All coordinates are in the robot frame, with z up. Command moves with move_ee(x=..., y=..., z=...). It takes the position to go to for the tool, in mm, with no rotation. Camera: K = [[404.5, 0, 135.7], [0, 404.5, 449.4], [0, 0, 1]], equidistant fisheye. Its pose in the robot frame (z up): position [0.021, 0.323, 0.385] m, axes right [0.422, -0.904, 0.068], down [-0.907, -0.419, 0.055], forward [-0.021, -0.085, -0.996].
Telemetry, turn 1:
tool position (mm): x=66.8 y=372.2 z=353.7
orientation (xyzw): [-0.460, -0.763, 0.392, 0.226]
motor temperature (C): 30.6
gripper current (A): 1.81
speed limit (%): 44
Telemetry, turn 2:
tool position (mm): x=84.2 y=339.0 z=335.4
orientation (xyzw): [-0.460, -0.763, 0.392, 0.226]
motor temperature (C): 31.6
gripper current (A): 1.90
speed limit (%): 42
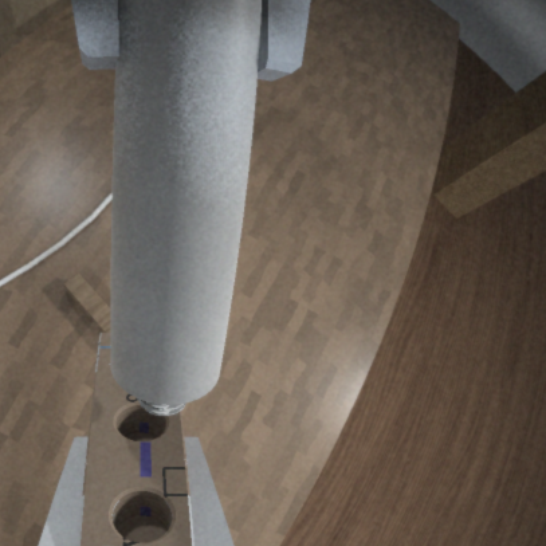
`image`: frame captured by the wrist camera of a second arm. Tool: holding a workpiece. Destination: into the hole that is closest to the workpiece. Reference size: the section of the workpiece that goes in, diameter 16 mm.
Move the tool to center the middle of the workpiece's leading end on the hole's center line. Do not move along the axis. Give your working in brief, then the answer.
Now at x=84.2 y=339.0 z=335.4
Move by x=-3.2 y=5.8 z=0.0
x: 84.2 - 3.2 = 81.0
y: 339.0 + 5.8 = 344.8
z: 335.4 + 0.0 = 335.4
=> move_ee(x=81.0, y=344.8, z=335.4)

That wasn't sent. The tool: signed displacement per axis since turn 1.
x=17.4 y=-33.2 z=-18.3

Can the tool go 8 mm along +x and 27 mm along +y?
move_ee(x=92.2, y=366.0, z=335.4)
